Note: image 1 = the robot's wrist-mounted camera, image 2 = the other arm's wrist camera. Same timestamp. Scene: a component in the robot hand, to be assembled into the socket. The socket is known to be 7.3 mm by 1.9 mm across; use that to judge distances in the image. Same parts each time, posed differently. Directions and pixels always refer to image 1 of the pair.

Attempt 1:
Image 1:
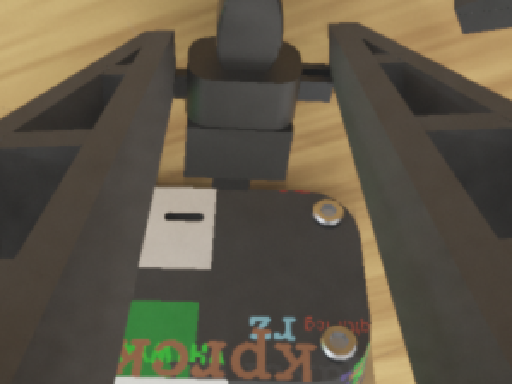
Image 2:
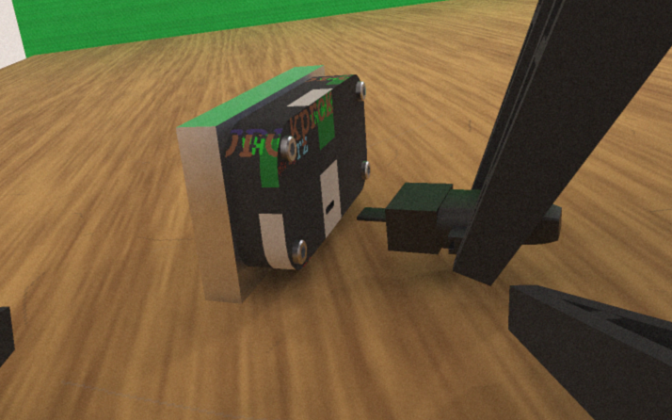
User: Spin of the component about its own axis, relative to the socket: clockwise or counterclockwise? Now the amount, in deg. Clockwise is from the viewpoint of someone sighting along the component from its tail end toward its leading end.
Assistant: 2° counterclockwise

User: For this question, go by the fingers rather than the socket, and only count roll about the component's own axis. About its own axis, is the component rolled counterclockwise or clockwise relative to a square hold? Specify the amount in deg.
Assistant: 0°

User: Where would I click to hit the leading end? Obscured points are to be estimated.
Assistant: [230, 187]

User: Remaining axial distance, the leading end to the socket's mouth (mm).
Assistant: 10.5 mm

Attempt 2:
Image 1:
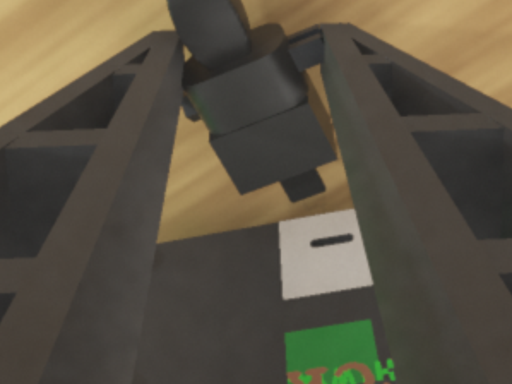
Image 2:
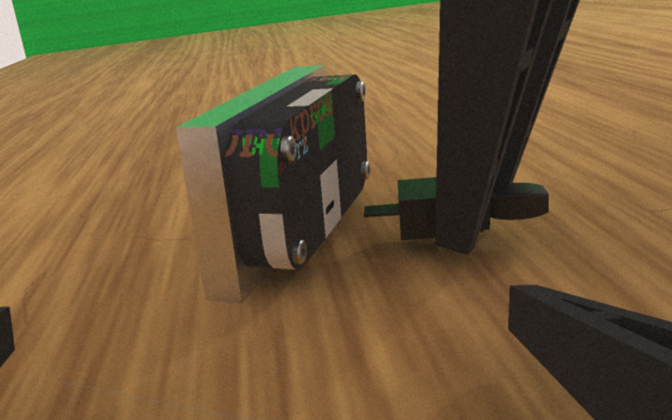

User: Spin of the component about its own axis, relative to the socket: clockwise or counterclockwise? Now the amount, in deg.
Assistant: 0°

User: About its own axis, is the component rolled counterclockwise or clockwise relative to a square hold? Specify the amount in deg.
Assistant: 1° clockwise

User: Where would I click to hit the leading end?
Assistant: [308, 195]

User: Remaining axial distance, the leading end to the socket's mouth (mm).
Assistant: 8.3 mm

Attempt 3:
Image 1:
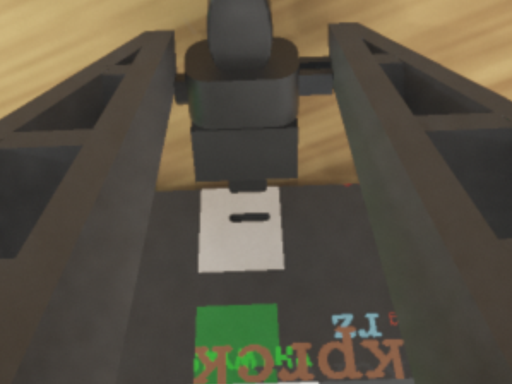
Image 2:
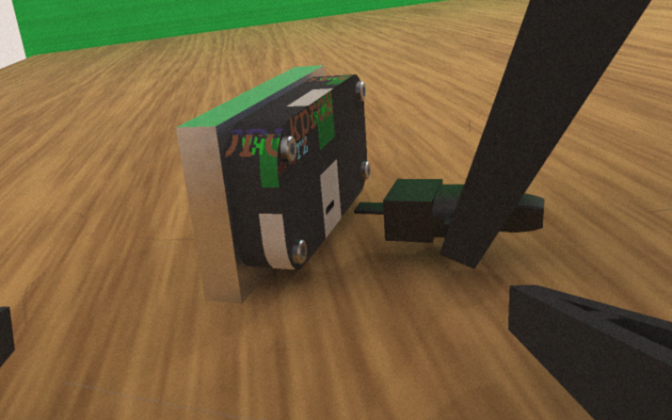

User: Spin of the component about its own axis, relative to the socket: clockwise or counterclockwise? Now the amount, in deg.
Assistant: 0°

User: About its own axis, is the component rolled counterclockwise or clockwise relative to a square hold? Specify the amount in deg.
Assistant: 0°

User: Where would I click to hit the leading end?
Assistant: [248, 190]

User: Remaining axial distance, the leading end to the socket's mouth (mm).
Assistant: 7.1 mm

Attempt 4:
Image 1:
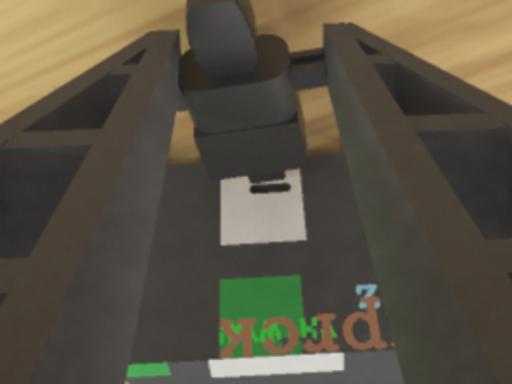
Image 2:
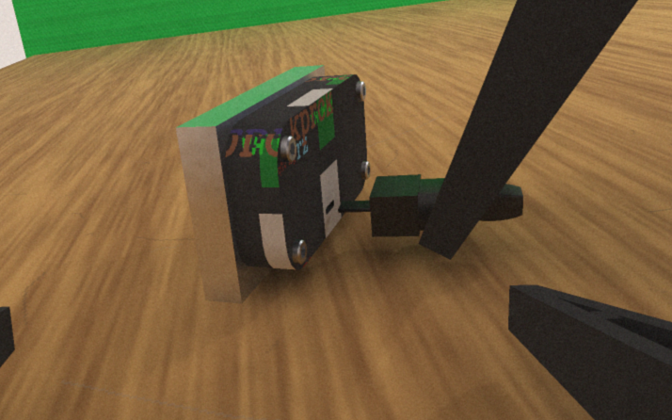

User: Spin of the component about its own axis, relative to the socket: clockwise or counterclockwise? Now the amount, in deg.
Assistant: 0°

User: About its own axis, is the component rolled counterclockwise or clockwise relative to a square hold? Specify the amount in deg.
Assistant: 0°

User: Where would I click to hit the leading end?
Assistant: [267, 179]

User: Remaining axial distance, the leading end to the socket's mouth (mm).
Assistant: 2.6 mm
